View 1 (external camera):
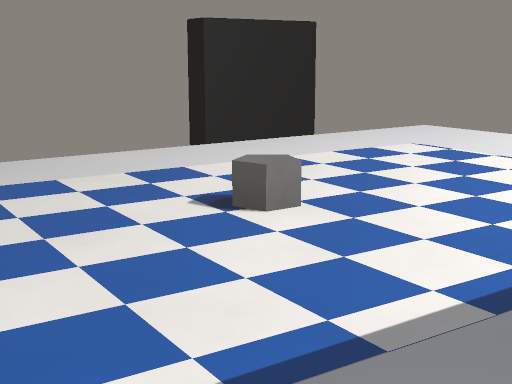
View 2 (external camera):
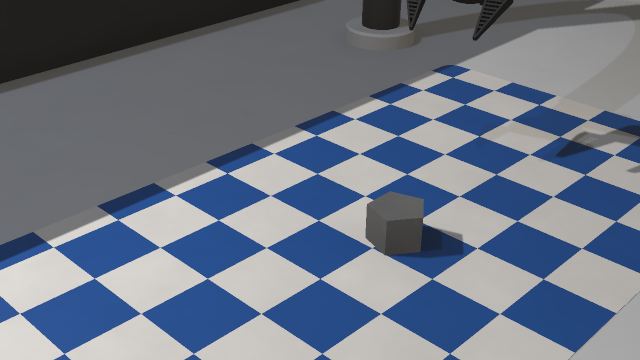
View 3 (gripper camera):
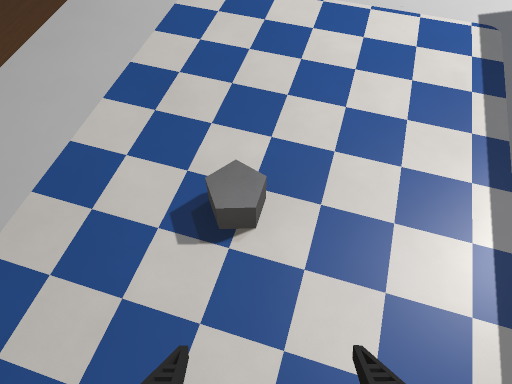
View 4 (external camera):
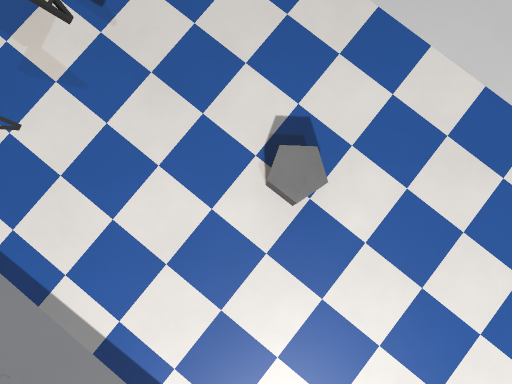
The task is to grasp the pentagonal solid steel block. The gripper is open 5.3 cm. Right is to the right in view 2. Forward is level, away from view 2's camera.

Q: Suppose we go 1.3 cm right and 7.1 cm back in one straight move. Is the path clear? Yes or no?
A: Yes
